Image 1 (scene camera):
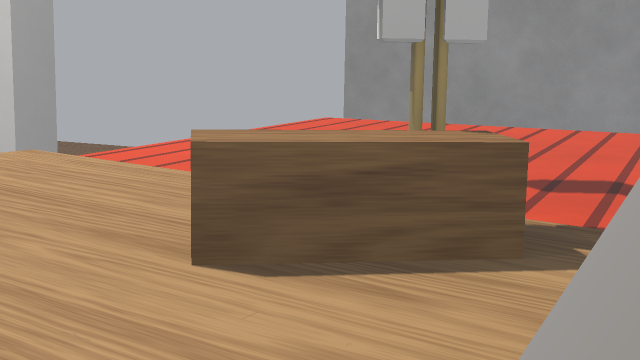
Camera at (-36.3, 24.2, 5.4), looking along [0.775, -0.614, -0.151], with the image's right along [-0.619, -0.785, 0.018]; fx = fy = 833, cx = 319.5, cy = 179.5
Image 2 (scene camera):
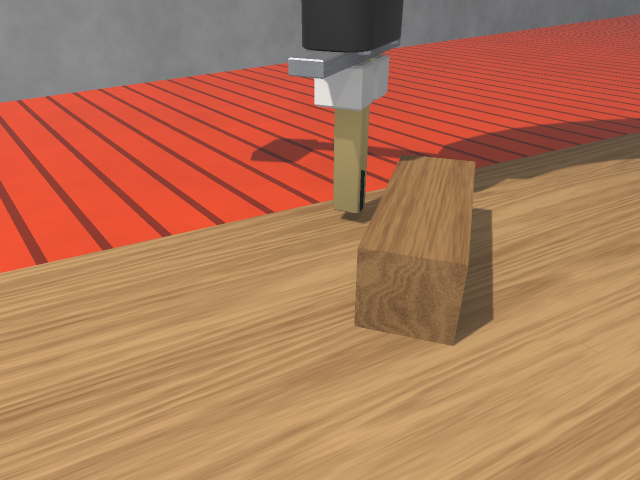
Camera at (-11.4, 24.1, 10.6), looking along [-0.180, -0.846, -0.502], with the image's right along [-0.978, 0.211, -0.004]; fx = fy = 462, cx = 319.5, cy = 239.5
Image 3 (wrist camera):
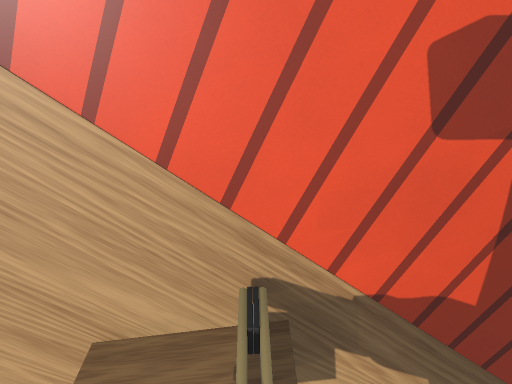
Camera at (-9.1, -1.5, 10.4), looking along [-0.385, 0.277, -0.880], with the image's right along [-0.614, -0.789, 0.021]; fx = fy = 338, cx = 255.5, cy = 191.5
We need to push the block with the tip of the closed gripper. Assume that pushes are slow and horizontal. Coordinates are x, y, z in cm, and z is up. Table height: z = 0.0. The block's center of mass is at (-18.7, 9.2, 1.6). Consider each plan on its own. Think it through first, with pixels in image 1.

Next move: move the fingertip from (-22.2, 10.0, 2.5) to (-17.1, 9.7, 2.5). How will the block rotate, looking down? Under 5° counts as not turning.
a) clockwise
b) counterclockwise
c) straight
Center of mass: (351, 192)
Path: (420, 176) to (302, 153)
Looking along the push, its line passes 0.6 cm left of the center of mass.
Pushing on the left turns it clockwise.
Answer: a

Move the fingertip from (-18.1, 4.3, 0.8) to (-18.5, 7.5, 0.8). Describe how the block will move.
Center of mass: (351, 192)
Path: (454, 200) to (390, 212)
The line of the push goes through the center of mass.
The fingertip meets that side 53° from head-on, so it slides along it, and the force ends up left of the center of mass.
That turns it clockwise.
Answer: It slides, and turns clockwise by about 15° (seen from above).

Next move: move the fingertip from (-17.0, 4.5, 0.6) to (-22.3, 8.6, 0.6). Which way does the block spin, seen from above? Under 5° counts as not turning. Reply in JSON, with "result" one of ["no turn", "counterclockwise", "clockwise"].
Center of mass: (351, 192)
Path: (423, 200) to (460, 246)
Looking along the push, its line passes 2.6 cm left of the center of mass.
Pushing on the left turns it clockwise.
Answer: {"result": "clockwise"}

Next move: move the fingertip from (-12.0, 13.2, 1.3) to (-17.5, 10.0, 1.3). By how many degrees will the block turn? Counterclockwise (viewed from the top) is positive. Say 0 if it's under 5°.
Center of mass: (351, 192)
Path: (115, 181) to (302, 196)
The line of the push goes through the center of mass.
The fingertip meets that side 60° from head-on, so it slides along it, and the force ends up right of the center of mass.
That turns it counterclockwise.
Answer: 18
